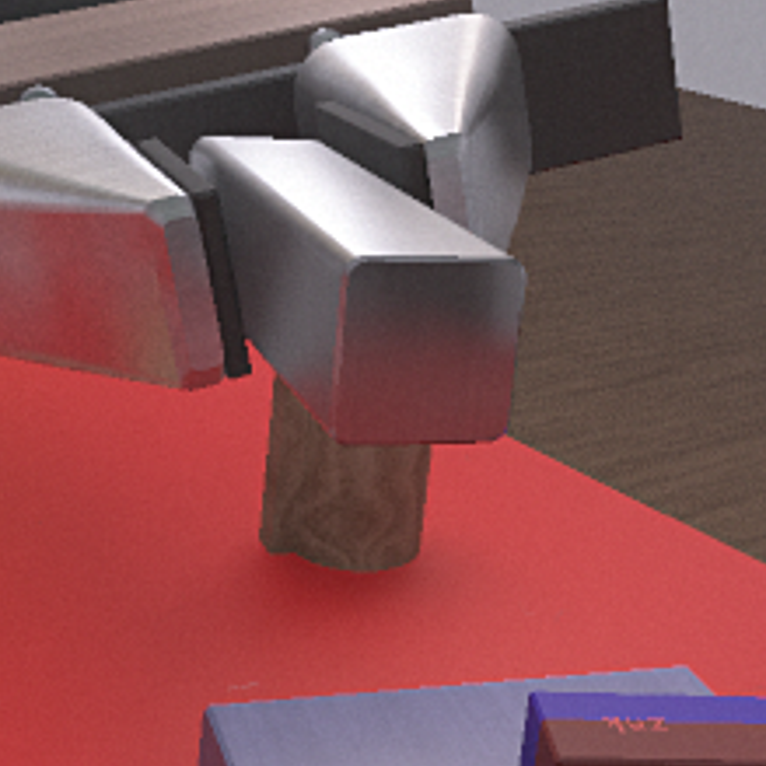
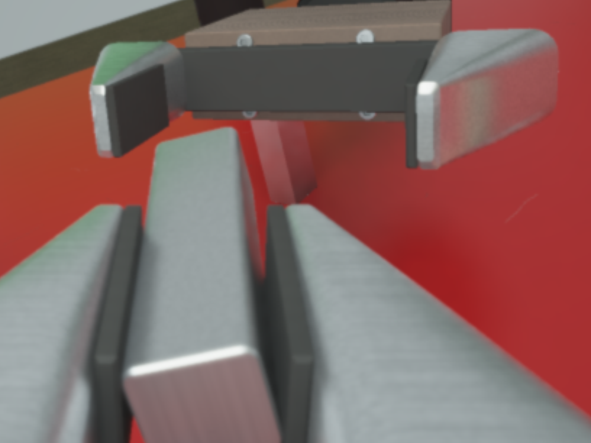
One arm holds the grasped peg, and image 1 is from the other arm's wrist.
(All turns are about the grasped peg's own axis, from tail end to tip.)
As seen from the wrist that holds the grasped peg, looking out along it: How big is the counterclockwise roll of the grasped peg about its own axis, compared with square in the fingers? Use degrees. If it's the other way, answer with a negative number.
14.6

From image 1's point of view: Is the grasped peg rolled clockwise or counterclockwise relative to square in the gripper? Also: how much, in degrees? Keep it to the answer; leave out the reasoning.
Clockwise, 14.6 deg

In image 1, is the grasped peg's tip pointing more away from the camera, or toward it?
Toward

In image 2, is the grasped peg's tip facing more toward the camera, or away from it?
Away

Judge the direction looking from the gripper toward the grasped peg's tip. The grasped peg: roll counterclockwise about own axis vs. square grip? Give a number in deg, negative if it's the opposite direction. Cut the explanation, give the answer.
14.6
